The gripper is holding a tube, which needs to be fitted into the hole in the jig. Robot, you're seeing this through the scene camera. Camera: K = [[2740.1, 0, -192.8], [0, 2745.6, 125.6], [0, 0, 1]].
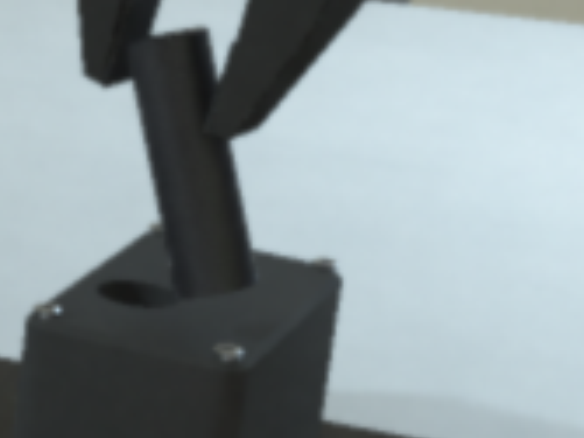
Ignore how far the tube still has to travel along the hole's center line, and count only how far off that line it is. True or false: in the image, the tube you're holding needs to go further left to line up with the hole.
True
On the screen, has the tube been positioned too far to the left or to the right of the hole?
It has been positioned too far to the right.
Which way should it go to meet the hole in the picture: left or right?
Left
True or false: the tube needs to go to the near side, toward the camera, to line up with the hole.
False
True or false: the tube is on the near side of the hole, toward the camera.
True
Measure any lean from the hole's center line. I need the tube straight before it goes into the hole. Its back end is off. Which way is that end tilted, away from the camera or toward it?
Away from the camera.
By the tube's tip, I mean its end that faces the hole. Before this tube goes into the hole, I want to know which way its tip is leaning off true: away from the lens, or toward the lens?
Toward the lens
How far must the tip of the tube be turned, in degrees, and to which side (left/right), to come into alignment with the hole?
18 degrees, left
